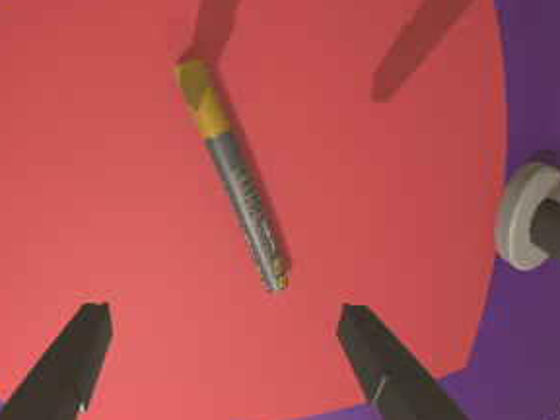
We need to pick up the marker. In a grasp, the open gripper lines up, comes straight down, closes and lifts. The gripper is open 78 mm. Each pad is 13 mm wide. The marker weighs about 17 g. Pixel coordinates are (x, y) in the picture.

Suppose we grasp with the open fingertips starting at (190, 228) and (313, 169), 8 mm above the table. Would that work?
Yes
